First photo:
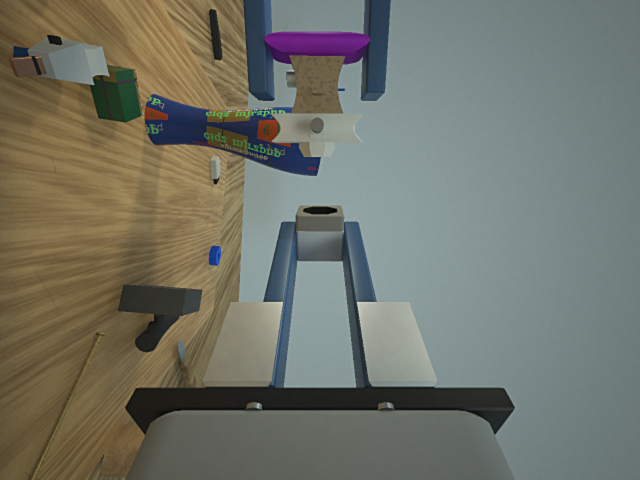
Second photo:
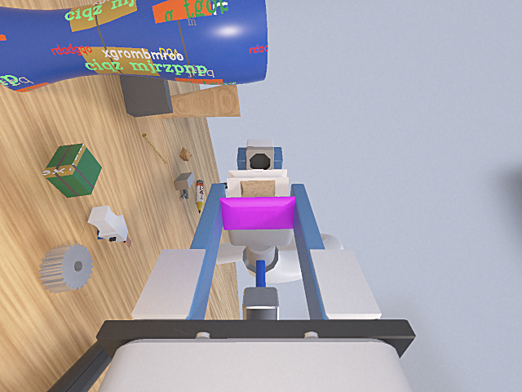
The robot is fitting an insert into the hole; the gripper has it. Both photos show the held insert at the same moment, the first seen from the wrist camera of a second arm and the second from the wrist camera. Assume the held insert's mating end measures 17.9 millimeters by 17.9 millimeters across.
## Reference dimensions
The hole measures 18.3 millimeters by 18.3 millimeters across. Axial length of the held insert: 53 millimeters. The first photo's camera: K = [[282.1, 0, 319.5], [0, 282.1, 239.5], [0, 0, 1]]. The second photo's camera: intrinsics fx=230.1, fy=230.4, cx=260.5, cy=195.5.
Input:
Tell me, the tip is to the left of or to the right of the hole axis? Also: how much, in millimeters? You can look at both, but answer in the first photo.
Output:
Left, 1.7 mm

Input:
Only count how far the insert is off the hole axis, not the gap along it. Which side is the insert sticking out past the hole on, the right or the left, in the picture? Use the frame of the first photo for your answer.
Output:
left

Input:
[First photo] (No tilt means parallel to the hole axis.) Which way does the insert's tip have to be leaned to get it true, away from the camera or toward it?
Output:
Away

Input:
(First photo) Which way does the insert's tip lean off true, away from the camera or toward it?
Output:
Toward

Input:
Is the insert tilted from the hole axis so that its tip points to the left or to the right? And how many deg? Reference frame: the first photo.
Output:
0 deg

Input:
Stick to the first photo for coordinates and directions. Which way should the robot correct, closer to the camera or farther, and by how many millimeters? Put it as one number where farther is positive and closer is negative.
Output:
-2.1 mm
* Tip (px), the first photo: [317, 156]
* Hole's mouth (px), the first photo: [320, 210]
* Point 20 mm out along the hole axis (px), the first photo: [320, 172]
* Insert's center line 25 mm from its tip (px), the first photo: [317, 103]
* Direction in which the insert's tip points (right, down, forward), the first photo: [0.00, 0.96, 0.29]
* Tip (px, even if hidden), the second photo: [258, 176]
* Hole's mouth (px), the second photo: [260, 163]
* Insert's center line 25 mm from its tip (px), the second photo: [258, 193]
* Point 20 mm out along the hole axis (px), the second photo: [260, 174]
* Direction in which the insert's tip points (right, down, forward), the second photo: [-0.01, -0.54, 0.84]
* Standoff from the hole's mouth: 27.5 mm
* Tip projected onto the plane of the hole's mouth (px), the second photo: [258, 160]
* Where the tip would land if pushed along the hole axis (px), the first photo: [317, 209]

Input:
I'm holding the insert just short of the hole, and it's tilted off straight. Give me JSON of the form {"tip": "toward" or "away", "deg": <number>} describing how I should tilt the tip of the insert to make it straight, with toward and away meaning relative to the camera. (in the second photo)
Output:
{"tip": "toward", "deg": 3}

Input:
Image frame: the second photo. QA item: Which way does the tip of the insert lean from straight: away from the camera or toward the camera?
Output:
The tip leans 3° away from the camera.

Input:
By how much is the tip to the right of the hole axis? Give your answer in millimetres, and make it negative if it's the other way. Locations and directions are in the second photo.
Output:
-1.7

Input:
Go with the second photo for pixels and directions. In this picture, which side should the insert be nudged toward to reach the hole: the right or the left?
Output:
It should be nudged toward the right.
